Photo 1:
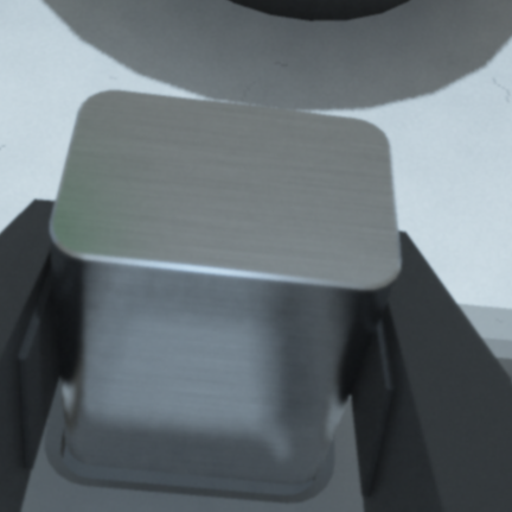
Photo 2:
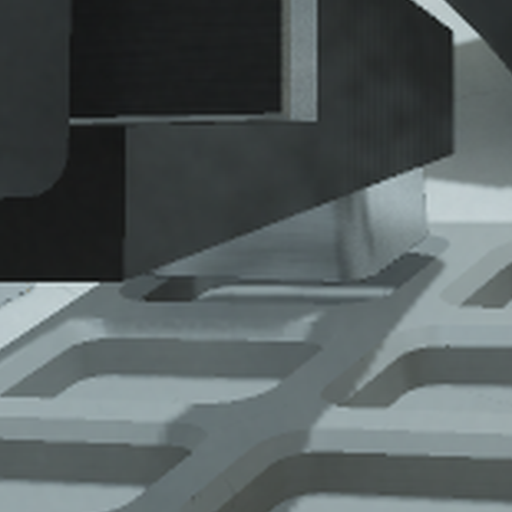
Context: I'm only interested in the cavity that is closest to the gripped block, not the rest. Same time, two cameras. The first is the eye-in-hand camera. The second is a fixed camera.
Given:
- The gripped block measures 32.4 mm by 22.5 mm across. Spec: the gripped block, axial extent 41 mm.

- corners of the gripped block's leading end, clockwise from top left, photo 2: [124, 276], [207, 222], [438, 229], [364, 285]
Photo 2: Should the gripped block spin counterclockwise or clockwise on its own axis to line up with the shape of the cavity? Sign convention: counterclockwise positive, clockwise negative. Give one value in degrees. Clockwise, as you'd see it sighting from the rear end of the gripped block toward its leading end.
0
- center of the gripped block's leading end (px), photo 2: [283, 252]
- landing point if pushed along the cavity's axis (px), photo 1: [198, 403]
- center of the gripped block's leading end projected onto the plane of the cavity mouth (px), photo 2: [285, 269]
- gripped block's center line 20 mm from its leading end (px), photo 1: [213, 307]
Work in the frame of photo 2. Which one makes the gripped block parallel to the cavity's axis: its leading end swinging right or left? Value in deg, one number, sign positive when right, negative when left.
+1
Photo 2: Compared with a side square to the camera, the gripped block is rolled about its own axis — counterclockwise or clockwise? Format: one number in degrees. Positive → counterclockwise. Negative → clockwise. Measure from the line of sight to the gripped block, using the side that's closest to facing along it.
-27
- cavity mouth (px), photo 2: [285, 267]
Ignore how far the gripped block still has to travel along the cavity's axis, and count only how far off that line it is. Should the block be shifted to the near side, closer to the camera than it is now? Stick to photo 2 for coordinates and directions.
No
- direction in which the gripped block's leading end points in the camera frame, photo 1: [-0.11, 0.65, 0.75]
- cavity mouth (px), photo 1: [195, 396]
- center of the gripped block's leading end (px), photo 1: [199, 395]
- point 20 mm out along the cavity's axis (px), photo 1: [204, 311]
